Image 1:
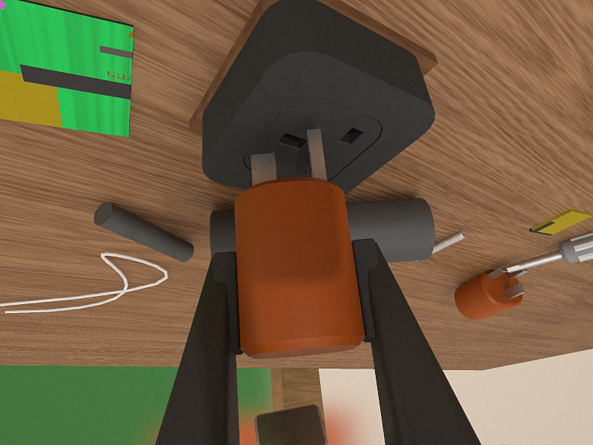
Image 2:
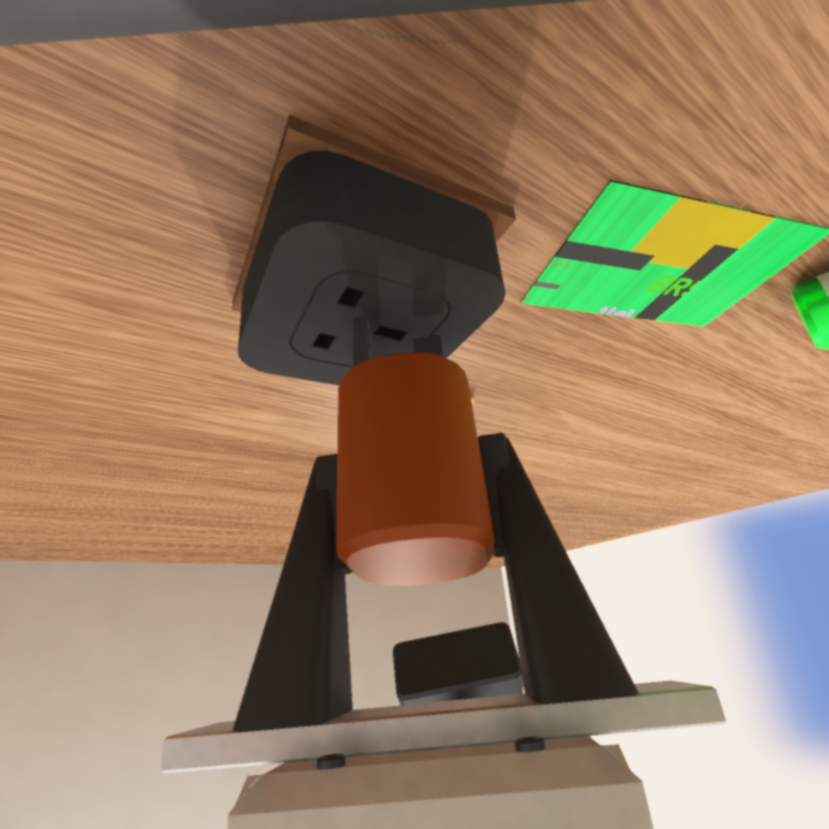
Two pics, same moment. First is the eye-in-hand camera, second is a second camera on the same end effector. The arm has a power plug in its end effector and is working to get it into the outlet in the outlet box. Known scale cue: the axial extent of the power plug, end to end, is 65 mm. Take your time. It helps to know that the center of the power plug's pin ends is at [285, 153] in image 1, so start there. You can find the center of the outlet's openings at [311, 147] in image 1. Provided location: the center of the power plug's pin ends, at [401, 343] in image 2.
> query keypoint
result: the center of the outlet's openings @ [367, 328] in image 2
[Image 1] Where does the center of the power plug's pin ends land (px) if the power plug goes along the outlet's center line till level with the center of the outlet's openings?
[284, 143]
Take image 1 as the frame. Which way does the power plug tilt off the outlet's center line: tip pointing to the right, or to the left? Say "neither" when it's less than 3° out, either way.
neither
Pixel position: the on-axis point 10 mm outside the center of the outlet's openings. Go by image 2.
[368, 358]
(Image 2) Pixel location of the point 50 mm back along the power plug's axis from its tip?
[414, 503]
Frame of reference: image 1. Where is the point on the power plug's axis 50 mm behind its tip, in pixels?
[299, 300]
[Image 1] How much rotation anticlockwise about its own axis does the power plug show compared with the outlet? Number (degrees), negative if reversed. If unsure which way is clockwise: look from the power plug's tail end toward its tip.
+35
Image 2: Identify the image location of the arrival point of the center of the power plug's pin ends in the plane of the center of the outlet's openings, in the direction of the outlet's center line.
[401, 331]
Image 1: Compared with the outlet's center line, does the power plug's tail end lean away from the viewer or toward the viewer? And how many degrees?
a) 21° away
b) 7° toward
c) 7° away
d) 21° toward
c
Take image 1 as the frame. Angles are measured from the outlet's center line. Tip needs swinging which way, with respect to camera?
Away from the camera.
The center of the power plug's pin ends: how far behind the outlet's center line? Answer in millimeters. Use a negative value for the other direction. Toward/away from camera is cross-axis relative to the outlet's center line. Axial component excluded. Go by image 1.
-4.1
